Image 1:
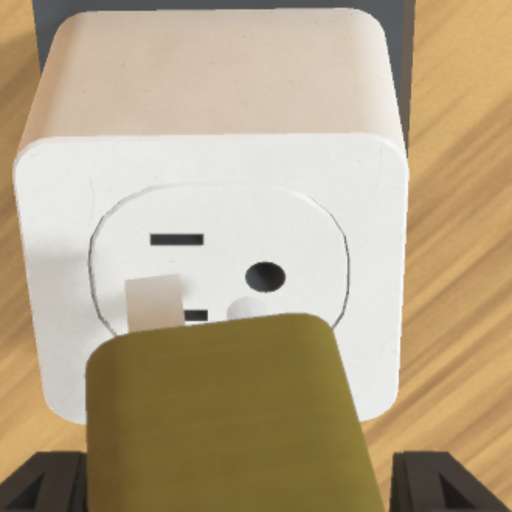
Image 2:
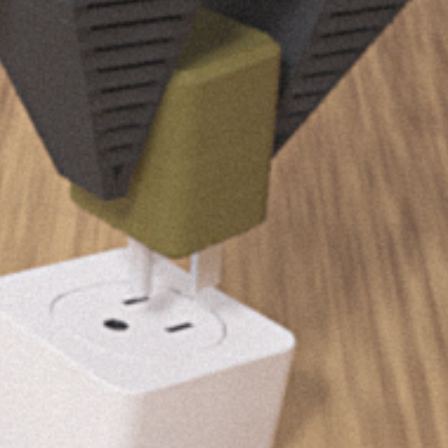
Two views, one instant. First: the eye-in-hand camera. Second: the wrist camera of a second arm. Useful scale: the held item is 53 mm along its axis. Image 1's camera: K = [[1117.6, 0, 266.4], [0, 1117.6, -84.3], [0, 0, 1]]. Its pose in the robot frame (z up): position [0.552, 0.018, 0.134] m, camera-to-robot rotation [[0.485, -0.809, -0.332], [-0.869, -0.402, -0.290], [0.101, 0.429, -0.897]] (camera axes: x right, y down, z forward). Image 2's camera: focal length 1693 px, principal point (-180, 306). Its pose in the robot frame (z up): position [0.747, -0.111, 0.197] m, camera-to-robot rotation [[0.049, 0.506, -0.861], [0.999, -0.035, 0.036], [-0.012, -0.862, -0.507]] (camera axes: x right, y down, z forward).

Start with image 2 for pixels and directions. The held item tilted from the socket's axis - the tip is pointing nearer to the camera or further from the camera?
Further
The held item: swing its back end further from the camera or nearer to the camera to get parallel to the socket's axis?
Further
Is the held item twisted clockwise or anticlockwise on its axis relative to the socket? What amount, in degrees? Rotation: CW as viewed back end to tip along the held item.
0.9° clockwise
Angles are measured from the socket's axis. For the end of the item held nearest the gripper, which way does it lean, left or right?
left
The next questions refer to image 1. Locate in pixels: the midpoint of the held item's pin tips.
(196, 314)
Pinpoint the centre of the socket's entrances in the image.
(219, 277)
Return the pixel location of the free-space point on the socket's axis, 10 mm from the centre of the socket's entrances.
(216, 338)
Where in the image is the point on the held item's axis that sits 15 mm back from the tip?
(212, 417)
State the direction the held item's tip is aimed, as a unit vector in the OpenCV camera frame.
[-0.16, -0.43, 0.89]
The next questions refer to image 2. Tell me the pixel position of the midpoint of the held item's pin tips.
(162, 282)
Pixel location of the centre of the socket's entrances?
(138, 319)
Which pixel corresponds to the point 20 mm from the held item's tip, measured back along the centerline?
(166, 192)
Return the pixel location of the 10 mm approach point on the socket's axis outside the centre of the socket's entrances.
(146, 273)
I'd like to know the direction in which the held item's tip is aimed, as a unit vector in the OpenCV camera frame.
[0.07, 0.84, 0.53]
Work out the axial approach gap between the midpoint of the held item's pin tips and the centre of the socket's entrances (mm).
8.6
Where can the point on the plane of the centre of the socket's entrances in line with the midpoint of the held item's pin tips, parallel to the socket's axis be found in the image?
(155, 321)
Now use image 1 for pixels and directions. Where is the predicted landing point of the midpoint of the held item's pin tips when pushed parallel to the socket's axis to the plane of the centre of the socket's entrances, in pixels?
(200, 263)
